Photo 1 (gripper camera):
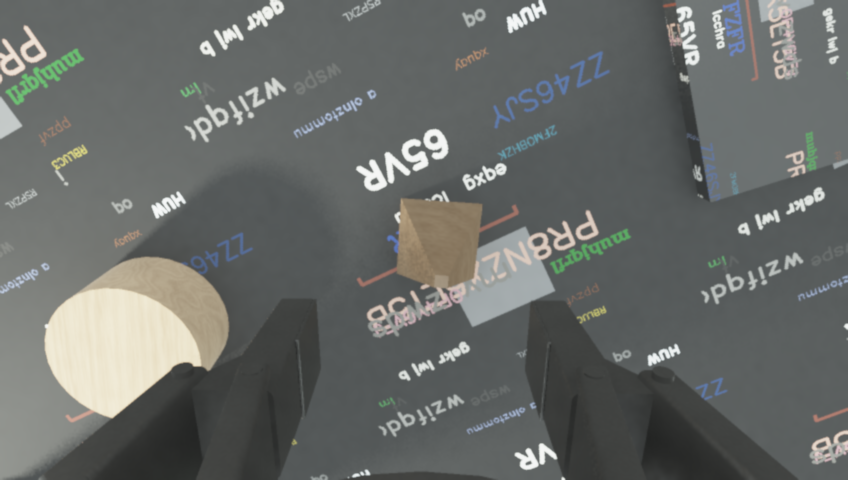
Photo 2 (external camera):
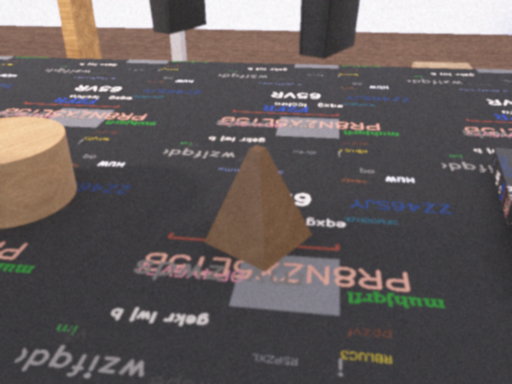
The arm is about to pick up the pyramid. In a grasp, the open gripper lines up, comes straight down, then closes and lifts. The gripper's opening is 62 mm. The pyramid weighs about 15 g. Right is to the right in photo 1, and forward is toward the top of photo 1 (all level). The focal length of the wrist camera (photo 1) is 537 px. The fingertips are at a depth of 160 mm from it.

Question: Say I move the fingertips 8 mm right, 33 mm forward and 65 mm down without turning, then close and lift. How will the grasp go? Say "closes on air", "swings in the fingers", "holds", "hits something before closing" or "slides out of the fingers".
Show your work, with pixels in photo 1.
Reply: Open fingertips: [365, 176] and [524, 178]
Their height above the table: 28 mm
Way in: clear.
Between the pads: nothing. They close 14 mm to the side of it.
Answer: closes on air

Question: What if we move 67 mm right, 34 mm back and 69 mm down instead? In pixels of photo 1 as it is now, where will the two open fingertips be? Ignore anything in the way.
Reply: [506, 324] and [648, 325]

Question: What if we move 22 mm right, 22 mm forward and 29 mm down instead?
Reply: [396, 233] and [582, 235]
